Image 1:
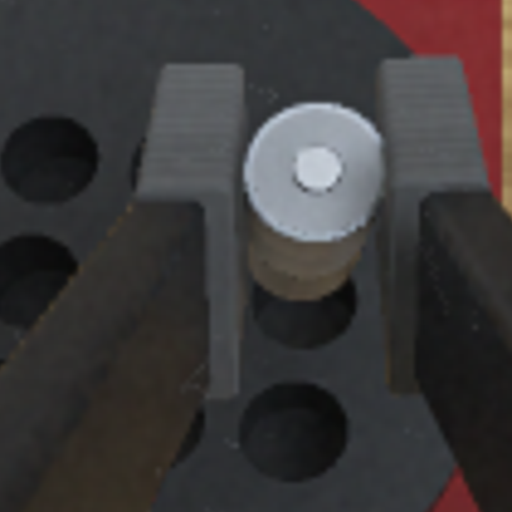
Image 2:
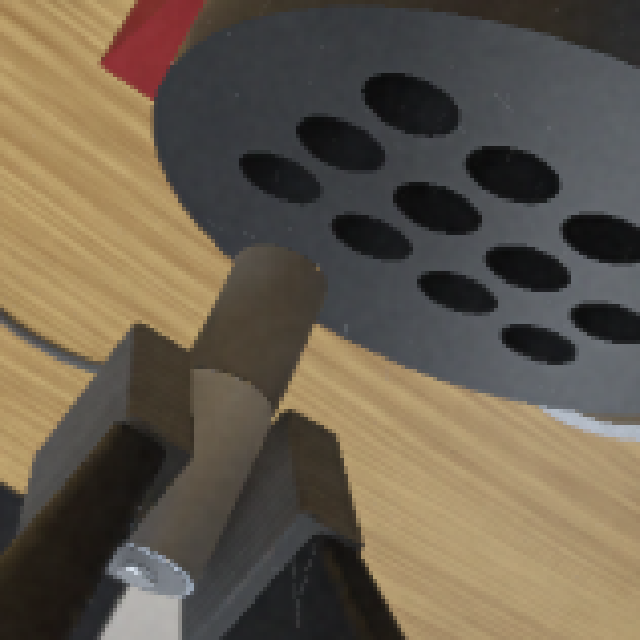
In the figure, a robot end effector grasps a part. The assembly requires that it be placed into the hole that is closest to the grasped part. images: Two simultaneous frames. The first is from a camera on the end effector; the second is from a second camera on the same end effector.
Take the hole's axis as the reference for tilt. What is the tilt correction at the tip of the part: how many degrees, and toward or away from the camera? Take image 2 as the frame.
11° toward the camera
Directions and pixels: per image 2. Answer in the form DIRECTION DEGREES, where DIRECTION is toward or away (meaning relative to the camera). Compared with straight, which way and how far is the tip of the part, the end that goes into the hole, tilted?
away 11
